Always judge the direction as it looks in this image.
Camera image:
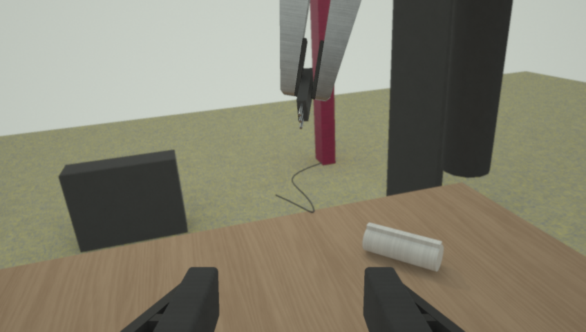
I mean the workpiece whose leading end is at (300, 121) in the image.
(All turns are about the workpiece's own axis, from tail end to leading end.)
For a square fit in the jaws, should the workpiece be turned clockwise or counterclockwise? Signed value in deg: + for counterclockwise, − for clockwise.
-10.8
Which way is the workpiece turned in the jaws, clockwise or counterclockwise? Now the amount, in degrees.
10.8° counterclockwise
